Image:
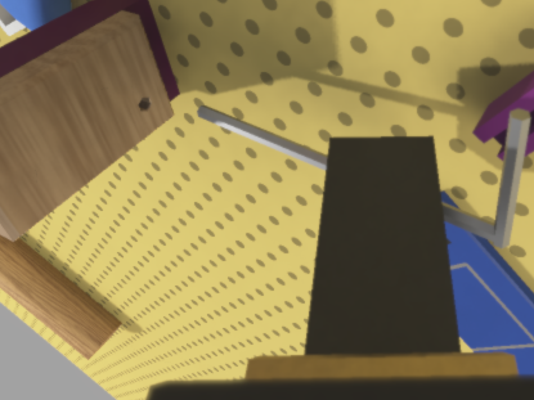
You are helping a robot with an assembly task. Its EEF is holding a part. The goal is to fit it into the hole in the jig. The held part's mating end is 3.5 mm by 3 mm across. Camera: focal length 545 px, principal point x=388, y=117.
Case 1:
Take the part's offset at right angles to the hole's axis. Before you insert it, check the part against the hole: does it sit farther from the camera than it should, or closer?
Closer
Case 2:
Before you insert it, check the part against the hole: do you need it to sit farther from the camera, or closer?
Farther
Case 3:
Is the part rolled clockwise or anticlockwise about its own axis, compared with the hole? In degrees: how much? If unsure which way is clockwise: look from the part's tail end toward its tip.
Hard to tell from this view: somewhere between 22° clockwise and 9° anticlockwise. A closer look or another angle would help.
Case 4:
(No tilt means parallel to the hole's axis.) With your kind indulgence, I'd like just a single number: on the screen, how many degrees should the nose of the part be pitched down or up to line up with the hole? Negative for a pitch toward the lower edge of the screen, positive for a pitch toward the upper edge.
-3°
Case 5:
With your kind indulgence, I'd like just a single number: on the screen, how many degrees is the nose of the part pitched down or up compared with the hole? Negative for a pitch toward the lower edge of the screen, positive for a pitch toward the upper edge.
+3°
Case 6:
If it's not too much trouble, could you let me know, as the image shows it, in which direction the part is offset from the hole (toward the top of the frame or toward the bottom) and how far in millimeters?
Toward the top of the frame, 3 mm
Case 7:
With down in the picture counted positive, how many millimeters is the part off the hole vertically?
-3 mm
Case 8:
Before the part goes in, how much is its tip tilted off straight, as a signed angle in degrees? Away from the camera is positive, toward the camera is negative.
+4°
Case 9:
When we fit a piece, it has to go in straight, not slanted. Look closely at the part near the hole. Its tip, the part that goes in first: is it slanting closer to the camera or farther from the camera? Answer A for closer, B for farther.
B
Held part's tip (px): x=201, y=110
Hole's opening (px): x=145, y=104
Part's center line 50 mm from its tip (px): x=362, y=177
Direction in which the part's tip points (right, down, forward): [-0.85, -0.30, 0.43]
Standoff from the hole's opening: 20 mm
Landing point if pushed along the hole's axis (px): x=144, y=91
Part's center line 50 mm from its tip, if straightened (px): x=372, y=169
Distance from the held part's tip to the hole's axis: 4 mm
